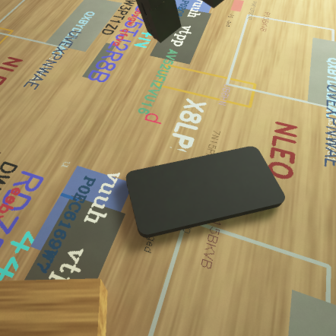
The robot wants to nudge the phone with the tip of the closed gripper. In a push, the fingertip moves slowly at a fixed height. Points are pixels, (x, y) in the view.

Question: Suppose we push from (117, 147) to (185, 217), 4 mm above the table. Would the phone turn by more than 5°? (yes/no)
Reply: yes
